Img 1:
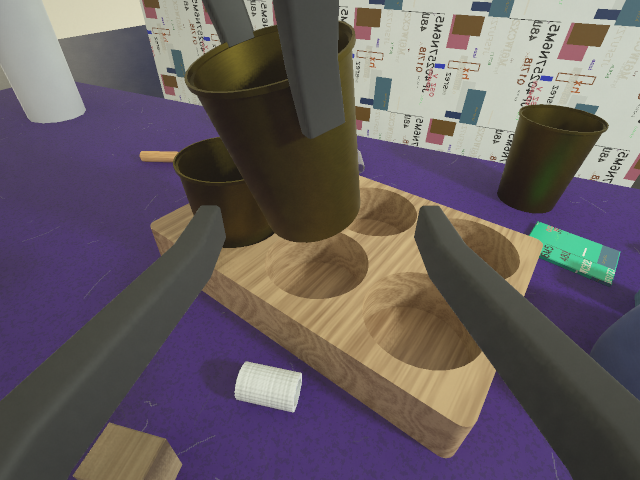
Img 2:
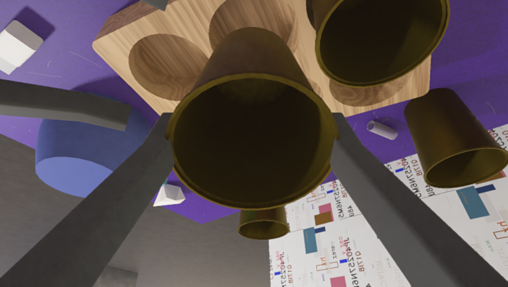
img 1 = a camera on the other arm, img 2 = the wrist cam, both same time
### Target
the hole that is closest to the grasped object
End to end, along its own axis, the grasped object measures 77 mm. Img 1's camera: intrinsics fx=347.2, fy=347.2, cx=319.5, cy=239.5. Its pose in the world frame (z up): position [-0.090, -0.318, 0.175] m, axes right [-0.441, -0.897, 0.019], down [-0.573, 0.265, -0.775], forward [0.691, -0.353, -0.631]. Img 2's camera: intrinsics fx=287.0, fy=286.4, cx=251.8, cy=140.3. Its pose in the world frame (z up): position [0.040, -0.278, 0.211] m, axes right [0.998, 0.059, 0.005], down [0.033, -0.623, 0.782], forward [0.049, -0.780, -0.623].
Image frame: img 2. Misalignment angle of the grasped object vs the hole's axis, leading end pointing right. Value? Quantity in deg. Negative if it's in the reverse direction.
0
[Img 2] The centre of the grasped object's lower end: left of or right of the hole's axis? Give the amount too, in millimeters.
2 mm left
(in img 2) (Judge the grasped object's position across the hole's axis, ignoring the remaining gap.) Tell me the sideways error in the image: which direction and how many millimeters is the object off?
Left, 2 mm
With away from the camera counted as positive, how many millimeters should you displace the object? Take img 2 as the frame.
4 mm
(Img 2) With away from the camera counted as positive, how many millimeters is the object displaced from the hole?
-4 mm
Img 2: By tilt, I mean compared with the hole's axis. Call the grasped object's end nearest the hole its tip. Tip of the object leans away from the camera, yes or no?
Yes
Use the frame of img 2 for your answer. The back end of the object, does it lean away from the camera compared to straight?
No
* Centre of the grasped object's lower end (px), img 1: (313, 207)
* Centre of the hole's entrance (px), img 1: (316, 259)
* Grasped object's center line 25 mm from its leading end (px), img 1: (302, 168)
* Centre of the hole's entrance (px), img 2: (254, 38)
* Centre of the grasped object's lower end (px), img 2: (252, 70)
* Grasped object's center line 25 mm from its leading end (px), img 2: (252, 89)
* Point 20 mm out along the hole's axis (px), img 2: (254, 55)
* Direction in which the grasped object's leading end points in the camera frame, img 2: [0.00, -0.60, 0.80]
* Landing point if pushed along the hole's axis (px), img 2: (251, 33)
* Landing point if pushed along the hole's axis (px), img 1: (313, 263)
